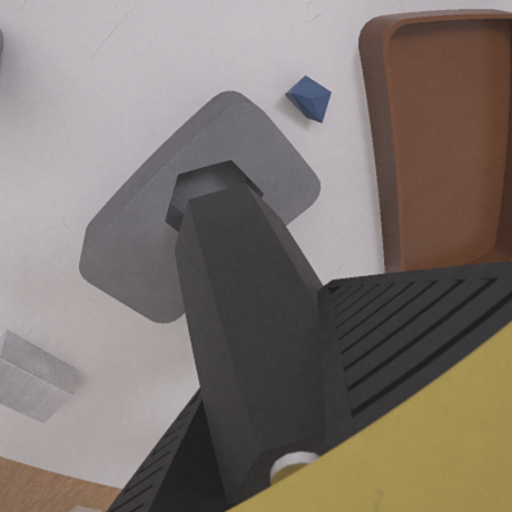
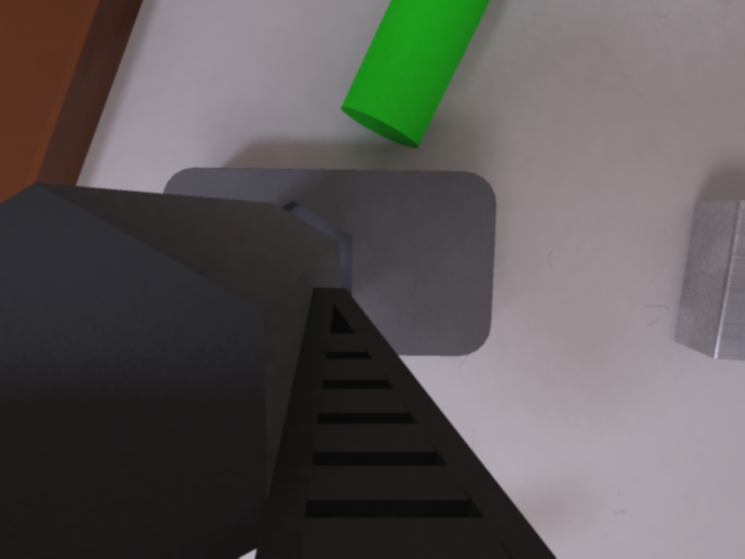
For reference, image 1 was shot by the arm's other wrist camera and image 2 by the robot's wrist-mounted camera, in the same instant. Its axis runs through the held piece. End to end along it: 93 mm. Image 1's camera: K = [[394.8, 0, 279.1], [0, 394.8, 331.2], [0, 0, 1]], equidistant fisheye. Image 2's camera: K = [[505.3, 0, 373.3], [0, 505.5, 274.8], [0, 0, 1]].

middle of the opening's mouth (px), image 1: (214, 206)
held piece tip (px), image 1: (227, 233)
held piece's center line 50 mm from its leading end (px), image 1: (264, 326)
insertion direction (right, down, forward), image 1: [-0.29, -0.68, 0.67]
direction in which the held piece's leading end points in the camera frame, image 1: [-0.29, -0.68, 0.67]
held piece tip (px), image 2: (274, 279)
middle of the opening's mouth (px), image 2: (293, 269)
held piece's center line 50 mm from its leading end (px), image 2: (216, 319)
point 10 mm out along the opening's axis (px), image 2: (287, 273)
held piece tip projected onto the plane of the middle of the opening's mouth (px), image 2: (289, 269)
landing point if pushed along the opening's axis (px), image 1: (216, 204)
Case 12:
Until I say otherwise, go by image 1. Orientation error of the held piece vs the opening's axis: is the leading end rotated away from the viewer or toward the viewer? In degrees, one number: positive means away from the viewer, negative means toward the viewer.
0
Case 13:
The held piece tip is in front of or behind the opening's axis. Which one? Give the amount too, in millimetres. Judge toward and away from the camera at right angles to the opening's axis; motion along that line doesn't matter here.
0 mm
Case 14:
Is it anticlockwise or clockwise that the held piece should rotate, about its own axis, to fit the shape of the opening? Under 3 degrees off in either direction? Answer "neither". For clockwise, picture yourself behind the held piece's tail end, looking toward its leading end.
neither
